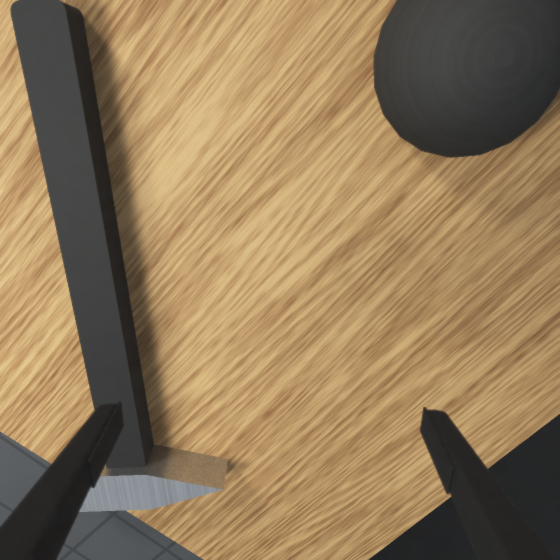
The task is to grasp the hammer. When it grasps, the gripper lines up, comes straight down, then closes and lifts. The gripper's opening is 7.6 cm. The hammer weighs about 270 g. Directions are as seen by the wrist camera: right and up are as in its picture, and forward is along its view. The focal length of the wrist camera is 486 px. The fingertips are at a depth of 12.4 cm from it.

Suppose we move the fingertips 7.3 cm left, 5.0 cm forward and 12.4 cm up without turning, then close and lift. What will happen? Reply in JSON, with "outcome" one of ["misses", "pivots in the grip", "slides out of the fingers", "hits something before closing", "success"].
{"outcome": "pivots in the grip"}

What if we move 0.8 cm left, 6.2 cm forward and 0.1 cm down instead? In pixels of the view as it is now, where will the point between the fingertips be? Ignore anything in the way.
(253, 372)

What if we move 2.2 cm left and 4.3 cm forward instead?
(210, 380)

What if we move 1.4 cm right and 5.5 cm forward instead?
(313, 374)

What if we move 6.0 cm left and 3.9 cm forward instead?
(94, 383)

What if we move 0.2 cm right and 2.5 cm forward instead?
(279, 393)

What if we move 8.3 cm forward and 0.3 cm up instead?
(275, 355)

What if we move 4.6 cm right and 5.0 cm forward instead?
(404, 377)

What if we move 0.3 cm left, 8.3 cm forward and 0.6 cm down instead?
(267, 375)
